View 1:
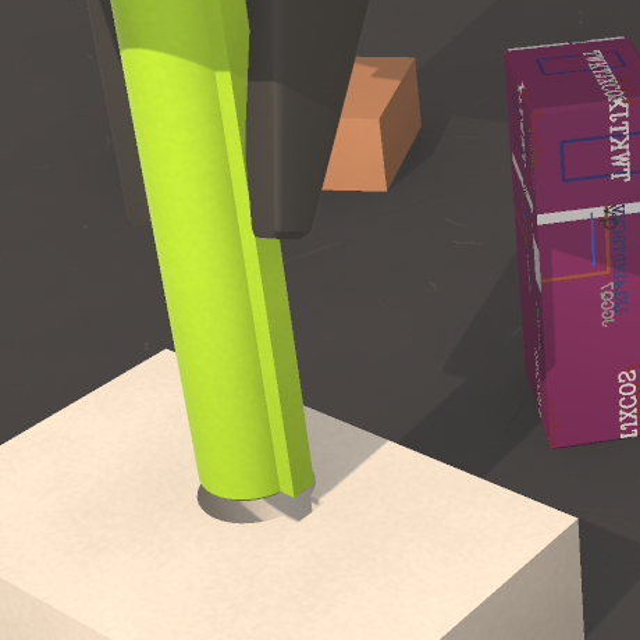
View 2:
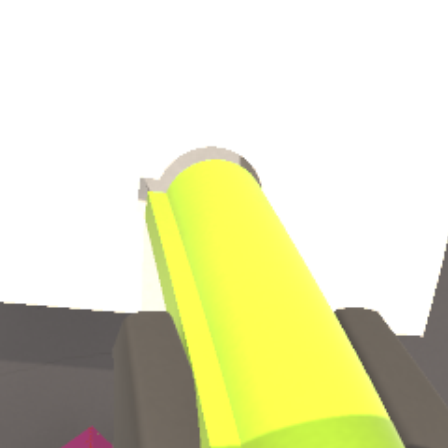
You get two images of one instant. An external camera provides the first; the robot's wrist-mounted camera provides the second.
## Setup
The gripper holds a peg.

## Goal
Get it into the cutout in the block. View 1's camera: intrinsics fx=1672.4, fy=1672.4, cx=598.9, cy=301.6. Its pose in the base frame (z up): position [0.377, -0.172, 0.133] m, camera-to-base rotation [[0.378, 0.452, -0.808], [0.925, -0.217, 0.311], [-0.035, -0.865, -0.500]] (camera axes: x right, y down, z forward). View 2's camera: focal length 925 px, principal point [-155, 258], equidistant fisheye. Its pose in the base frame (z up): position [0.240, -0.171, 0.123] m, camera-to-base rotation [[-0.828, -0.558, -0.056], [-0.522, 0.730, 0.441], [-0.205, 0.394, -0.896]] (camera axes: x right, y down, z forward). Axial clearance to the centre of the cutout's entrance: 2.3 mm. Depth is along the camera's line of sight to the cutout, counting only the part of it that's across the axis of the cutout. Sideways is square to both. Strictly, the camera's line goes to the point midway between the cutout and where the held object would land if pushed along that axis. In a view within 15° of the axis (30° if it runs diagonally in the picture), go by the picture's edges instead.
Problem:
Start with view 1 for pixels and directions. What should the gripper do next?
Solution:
It's lined up and straight, so push it straight in.
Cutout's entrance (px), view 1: [256, 487]
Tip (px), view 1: [254, 472]
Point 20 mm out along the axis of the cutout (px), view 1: [234, 354]
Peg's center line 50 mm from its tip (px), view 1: [194, 109]
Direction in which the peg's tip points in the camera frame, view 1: [0.03, 0.86, 0.50]
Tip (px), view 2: [212, 208]
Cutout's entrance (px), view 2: [208, 201]
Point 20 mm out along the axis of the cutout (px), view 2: [236, 262]
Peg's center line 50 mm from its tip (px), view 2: [299, 421]
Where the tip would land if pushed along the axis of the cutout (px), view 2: [209, 202]
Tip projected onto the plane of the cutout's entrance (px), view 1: [256, 486]
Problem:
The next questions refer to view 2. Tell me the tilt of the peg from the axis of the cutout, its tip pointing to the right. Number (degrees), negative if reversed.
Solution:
0
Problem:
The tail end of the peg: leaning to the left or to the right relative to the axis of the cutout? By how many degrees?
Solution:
0°
